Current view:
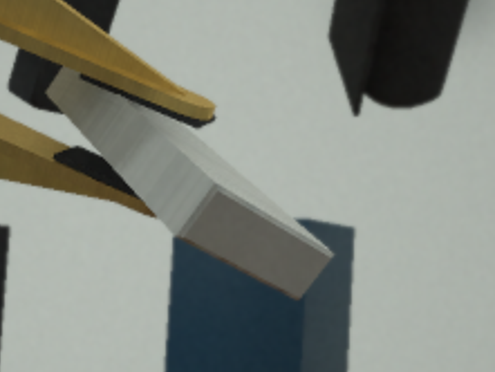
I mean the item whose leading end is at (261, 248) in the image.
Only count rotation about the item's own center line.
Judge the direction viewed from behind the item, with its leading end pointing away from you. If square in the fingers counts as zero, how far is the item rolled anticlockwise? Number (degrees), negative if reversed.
17
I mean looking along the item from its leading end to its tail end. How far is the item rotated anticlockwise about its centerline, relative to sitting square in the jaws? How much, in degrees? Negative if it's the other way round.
-17
